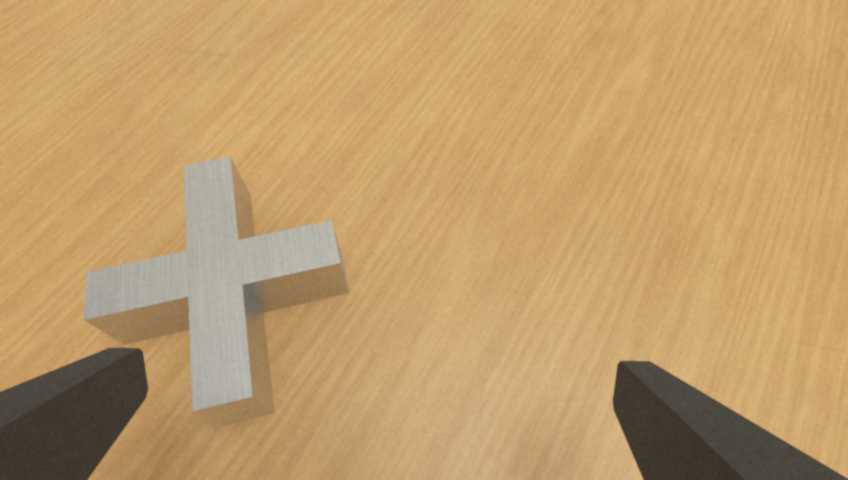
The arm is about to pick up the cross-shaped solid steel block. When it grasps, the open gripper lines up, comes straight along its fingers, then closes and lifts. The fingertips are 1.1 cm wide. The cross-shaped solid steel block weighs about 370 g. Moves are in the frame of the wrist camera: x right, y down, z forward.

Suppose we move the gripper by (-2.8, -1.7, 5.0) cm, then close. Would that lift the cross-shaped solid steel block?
No

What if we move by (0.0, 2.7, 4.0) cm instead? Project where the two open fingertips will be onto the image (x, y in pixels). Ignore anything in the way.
(219, 426) and (563, 436)

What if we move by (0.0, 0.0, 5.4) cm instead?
(237, 327) and (551, 335)

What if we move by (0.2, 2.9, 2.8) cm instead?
(209, 453) and (583, 463)

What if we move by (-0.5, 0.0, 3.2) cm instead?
(190, 340) and (552, 349)
